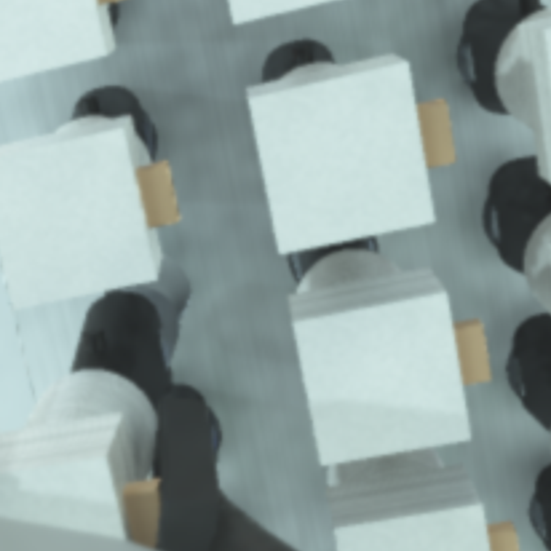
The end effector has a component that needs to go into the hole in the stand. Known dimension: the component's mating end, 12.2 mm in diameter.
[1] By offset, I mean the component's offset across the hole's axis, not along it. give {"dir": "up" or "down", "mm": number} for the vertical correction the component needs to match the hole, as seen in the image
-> {"dir": "up", "mm": 2.3}
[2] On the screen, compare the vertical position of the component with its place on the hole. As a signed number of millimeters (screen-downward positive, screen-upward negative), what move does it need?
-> -2.3 mm
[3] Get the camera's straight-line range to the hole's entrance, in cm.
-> 21.7 cm
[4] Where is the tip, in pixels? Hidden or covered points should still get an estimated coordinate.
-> [140, 324]
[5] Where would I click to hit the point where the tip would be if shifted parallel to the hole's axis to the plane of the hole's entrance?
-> [144, 306]
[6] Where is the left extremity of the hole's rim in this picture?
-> [104, 291]
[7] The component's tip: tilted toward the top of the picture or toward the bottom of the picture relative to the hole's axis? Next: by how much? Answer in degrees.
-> 1° up
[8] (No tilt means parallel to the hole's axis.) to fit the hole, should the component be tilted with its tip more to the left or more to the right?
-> left
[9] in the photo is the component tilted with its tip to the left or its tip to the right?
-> right
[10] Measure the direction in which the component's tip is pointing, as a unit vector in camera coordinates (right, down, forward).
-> [0.20, -0.30, 0.93]
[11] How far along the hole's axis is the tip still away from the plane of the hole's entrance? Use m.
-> Unclear from nearly end-on: probably 0.0060 to 0.0290 m. A side view would settle it.
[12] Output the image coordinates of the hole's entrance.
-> [147, 293]
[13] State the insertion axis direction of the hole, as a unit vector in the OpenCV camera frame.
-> [0.14, -0.29, 0.95]
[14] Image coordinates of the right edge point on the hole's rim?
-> [190, 294]
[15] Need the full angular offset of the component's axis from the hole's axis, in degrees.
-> 3
